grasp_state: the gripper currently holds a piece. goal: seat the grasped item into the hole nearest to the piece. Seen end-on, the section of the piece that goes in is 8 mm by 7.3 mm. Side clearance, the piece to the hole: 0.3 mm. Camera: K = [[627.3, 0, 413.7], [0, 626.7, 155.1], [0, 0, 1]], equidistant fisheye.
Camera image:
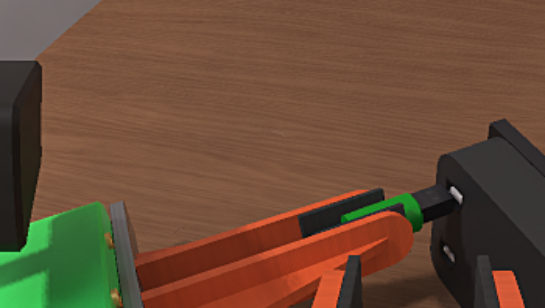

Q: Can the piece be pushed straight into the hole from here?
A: Not yet. Twist the piece 5 degrees clockwise, as seen from its tail end. Then guide it straight in.
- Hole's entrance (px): (453,196)
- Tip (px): (448,198)
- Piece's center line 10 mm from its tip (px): (419,209)
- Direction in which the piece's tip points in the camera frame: [0.87, -0.29, 0.40]
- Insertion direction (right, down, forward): [0.87, -0.29, 0.40]
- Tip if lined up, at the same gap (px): (448,199)
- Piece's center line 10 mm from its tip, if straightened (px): (419,209)
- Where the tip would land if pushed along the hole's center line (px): (453,196)
